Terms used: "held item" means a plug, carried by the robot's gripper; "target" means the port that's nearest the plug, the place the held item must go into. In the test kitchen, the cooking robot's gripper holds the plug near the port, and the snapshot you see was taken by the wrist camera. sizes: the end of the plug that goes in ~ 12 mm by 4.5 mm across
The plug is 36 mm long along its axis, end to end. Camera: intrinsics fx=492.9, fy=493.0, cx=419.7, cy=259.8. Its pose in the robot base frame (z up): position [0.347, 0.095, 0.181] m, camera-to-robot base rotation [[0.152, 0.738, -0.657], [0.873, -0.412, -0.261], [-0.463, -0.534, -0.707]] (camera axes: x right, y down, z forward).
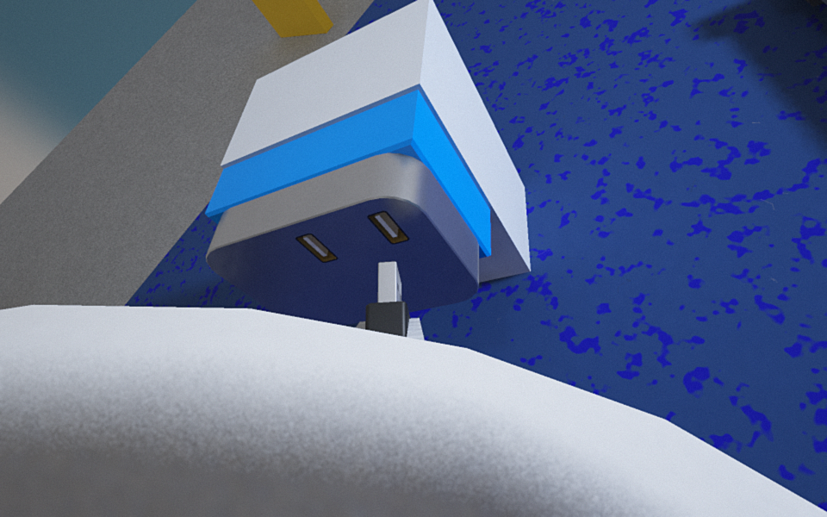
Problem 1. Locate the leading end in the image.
(390, 273)
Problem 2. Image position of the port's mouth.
(388, 228)
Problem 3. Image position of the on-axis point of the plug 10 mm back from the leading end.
(390, 308)
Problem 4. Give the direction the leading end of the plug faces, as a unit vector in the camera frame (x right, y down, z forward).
[-0.03, -0.85, 0.52]
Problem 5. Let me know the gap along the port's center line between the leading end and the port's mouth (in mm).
13
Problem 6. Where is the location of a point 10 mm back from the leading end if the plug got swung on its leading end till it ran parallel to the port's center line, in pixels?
(386, 307)
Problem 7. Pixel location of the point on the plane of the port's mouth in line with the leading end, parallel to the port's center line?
(395, 234)
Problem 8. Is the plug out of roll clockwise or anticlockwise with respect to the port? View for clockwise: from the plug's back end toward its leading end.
Clockwise
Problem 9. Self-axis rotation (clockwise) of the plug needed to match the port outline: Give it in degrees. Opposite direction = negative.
-23
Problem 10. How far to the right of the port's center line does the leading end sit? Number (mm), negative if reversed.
2
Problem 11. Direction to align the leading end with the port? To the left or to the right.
Left
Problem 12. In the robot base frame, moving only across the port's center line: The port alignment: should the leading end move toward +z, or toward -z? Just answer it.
+z
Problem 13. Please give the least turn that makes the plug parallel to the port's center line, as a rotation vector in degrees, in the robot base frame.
[-1, -6, -4]
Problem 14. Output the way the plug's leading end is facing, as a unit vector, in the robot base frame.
[-0.98, 0.19, 0.10]
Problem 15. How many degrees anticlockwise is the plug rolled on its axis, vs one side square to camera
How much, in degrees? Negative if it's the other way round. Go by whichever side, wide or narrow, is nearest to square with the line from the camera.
7
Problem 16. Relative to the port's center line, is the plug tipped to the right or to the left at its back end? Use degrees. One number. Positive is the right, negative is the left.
6
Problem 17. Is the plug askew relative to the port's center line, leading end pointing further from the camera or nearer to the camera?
Nearer
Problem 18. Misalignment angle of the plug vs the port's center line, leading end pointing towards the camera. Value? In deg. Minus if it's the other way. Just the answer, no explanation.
3
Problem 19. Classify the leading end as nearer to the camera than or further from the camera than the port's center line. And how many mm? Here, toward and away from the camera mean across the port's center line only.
3 mm further
